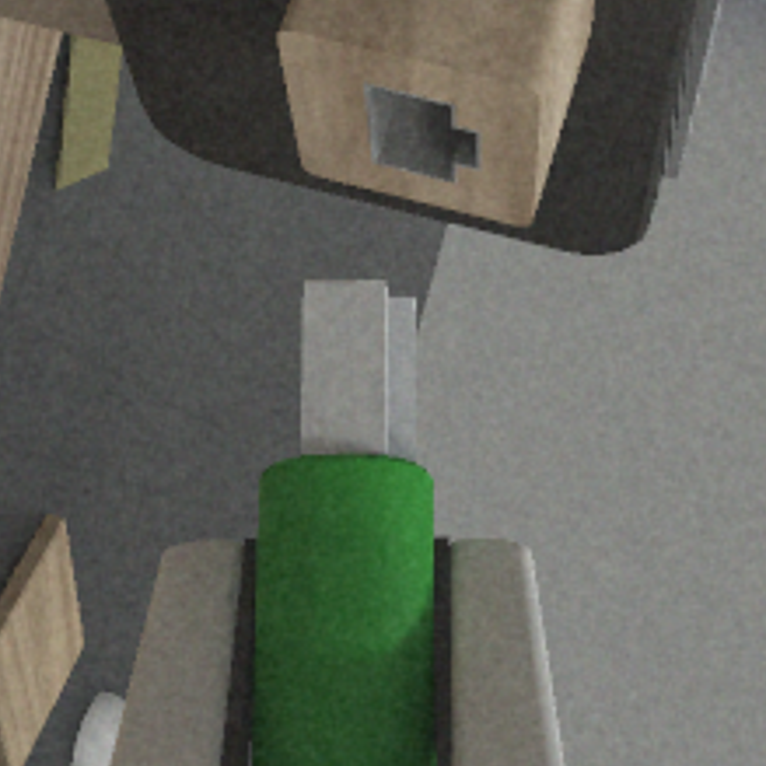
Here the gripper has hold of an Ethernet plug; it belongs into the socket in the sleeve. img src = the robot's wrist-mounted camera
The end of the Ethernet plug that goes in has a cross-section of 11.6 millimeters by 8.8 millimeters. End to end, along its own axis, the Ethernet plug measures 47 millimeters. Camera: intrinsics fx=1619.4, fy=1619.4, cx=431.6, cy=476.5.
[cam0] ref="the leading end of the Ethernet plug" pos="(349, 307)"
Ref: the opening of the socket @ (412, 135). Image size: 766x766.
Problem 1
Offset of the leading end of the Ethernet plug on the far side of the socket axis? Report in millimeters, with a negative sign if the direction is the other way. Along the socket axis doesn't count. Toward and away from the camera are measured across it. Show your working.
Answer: Leading end at (349, 307), socket at (412, 135)
Gap along the axis ≈ 18.2 mm
Pushed straight in, it lands at (412, 123)
Its miss has a component of 11.0 px toward the camera
Scale that way ≈ 5.83 px/mm
Offset = 11.0 / 5.83 = 1.9 mm
=> -1.9
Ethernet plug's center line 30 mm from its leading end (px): (345, 665)
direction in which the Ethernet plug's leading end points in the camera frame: [-0.01, -0.95, 0.31]
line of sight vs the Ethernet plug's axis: 66°
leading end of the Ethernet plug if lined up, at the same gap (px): (350, 317)
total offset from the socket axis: 1.9 mm
